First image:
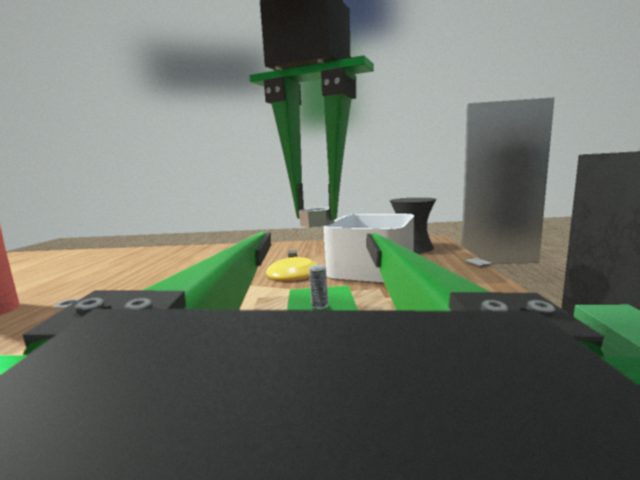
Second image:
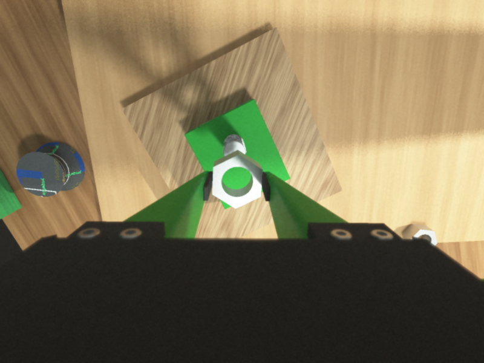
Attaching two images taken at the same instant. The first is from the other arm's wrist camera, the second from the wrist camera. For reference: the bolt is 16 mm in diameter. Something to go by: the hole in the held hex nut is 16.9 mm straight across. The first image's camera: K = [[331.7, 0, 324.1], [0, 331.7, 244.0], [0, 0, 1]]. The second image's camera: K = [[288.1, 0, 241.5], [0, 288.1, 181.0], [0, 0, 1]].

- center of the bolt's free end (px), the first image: (317, 267)
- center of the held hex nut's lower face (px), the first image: (317, 224)
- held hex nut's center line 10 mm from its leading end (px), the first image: (316, 213)
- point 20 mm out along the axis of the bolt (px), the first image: (316, 244)
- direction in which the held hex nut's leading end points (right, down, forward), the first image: [0.08, 0.97, 0.21]
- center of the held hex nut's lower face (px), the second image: (236, 175)
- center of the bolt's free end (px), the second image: (234, 152)
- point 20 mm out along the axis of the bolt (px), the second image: (234, 158)
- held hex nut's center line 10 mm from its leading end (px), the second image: (237, 180)
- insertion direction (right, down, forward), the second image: [-0.04, -0.29, 0.96]
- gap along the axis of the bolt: 36 mm
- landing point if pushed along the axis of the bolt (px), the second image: (235, 161)
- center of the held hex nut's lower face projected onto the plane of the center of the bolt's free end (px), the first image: (319, 265)
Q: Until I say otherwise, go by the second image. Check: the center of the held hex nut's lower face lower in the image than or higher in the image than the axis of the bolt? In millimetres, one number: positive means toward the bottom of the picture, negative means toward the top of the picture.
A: +6
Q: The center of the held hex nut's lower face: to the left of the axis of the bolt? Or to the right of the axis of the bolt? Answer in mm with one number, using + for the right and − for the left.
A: 0
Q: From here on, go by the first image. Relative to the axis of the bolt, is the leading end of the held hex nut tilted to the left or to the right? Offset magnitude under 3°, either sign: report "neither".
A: neither
